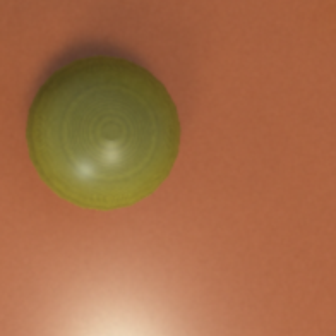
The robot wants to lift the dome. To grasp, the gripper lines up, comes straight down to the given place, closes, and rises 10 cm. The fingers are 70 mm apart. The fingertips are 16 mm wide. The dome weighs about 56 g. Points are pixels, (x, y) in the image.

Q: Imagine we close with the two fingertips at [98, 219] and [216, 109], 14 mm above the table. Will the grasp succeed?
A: No.
